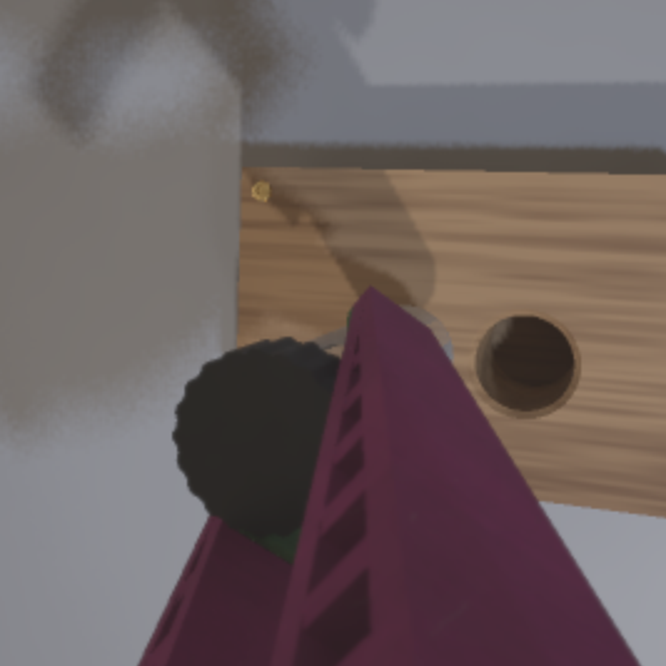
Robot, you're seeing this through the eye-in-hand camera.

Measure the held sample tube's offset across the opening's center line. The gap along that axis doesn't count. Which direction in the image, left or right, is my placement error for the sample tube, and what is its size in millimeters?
Left, 20.8 mm
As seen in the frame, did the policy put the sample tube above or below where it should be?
Above
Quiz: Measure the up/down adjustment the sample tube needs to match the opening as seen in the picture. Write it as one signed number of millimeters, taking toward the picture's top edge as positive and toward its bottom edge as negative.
-4.5 mm
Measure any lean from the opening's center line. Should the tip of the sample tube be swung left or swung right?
It should be swung left.
